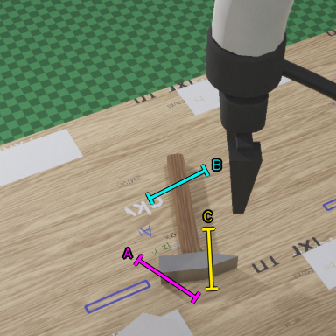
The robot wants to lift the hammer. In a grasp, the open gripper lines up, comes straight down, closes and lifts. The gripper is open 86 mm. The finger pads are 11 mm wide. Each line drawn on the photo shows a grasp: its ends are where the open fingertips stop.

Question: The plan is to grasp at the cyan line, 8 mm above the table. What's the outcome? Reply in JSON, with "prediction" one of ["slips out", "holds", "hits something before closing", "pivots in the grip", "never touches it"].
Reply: {"prediction": "pivots in the grip"}
